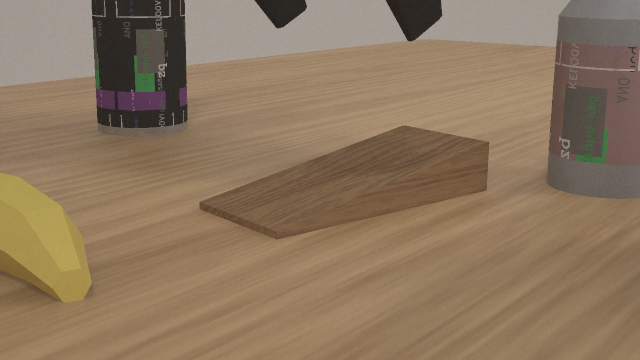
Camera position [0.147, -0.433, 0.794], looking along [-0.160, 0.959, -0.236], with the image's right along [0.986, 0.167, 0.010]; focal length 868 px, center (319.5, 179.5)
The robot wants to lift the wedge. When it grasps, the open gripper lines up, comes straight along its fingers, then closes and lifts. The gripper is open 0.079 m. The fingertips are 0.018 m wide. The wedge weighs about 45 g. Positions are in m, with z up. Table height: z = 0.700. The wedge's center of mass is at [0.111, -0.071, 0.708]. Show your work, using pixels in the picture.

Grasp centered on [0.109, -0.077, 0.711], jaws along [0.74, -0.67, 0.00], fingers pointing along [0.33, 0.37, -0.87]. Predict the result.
Open fingertips: [312, 155] and [438, 189]
Their height above the table: 0.011 m
Way in: clear.
The fingers overlap it by 0.006 m from their tips.
Width at the pads: 0.051 m
Once gripped, the pads press on it head-on.
Weight: about 45 g
Center of mass: [375, 177]
The pads can hold that.
Answer: It's held firmly, and lifts cleanly.
